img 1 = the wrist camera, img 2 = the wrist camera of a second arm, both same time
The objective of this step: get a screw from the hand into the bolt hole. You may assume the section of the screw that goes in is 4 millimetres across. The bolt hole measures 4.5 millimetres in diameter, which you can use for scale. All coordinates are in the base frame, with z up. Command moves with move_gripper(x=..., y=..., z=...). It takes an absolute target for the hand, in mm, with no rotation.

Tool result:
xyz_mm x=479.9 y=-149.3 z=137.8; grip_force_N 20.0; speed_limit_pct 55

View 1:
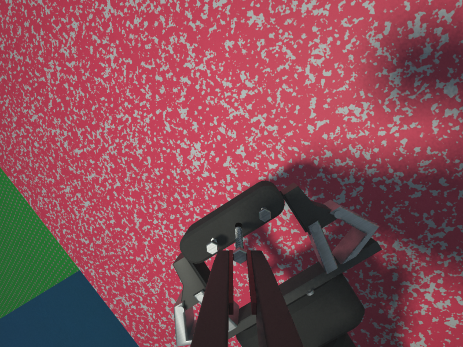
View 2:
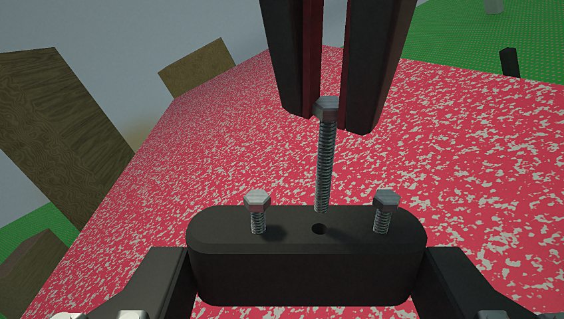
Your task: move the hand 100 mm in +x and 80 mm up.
move_gripper(x=579.9, y=-149.3, z=217.8)
